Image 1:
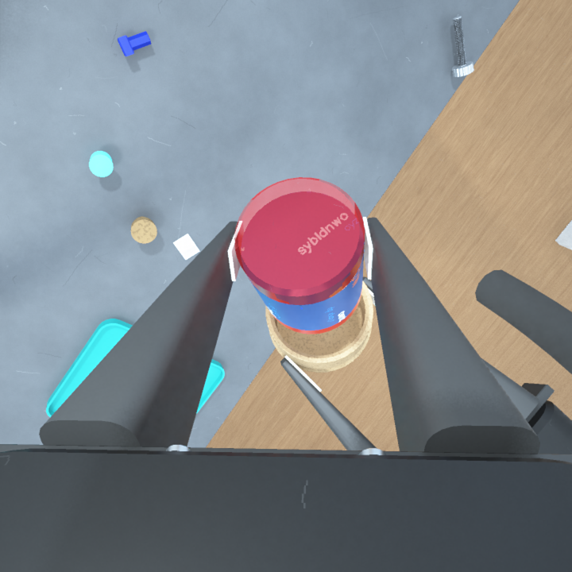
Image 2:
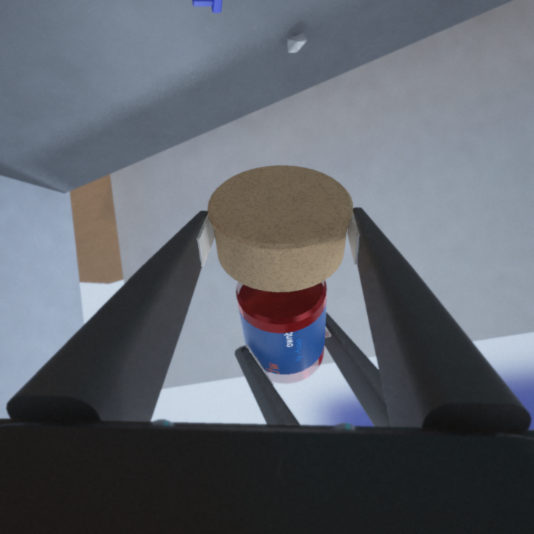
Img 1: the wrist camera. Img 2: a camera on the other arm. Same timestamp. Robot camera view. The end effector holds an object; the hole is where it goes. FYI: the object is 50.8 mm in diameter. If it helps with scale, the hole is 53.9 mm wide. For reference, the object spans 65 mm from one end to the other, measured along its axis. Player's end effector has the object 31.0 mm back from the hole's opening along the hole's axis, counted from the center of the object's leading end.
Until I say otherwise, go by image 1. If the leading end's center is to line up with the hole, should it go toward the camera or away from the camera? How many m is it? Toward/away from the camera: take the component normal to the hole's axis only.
0.0028 m toward
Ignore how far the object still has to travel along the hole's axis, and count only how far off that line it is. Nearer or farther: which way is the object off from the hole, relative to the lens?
Farther
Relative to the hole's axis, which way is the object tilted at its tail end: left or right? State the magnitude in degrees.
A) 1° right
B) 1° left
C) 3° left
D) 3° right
C
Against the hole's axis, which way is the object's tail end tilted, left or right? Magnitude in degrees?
3° left
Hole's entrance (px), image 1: (318, 308)
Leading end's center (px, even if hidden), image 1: (312, 287)
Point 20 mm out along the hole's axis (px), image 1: (318, 298)
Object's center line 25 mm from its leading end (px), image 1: (307, 269)
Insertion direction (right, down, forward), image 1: [0.09, 0.33, 0.94]
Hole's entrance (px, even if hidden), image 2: (280, 247)
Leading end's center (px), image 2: (280, 285)
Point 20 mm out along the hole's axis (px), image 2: (280, 275)
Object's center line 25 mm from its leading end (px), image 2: (282, 313)
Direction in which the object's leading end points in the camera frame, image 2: [-0.07, -0.71, -0.71]
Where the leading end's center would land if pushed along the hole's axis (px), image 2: (280, 242)
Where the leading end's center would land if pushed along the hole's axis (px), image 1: (314, 304)
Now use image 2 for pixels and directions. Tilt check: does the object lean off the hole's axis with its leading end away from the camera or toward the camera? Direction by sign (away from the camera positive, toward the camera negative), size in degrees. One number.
-2
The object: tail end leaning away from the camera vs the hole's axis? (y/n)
Yes
